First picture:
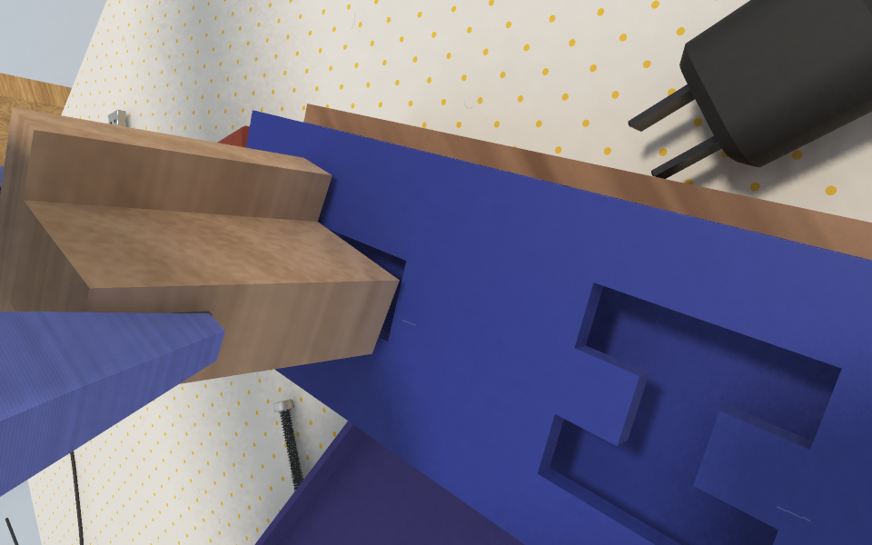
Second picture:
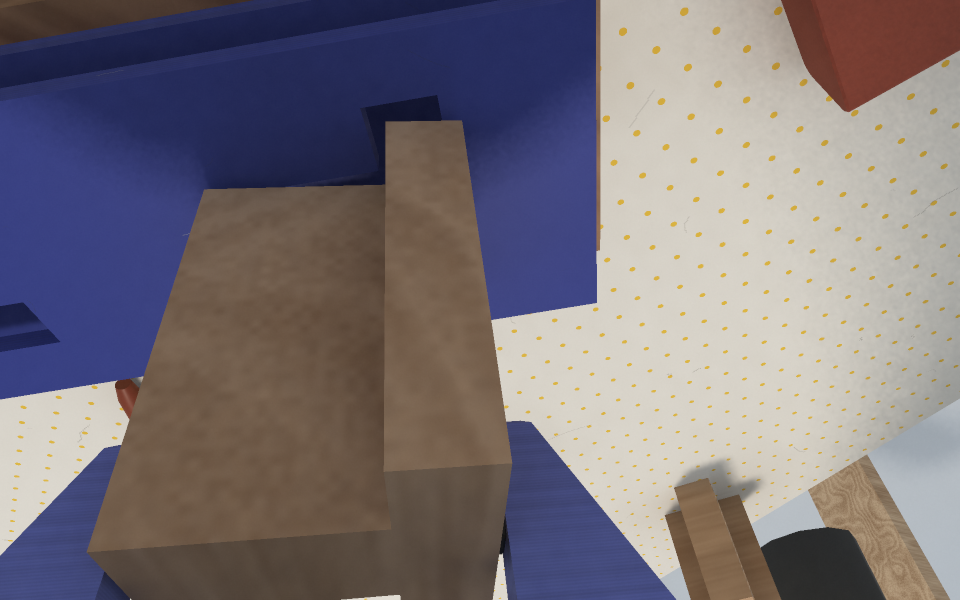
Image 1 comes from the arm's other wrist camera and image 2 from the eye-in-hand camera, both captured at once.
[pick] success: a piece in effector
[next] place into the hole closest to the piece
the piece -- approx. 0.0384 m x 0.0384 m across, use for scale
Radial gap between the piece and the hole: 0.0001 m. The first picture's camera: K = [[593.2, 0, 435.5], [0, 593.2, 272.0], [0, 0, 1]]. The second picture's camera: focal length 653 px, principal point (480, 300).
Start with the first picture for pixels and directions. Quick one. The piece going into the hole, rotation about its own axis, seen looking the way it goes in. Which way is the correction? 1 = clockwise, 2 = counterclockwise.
2
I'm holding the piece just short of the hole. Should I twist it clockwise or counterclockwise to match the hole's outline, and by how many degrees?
Counterclockwise, 10 degrees.
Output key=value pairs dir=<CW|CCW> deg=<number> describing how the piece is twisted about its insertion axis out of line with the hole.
dir=CW deg=10
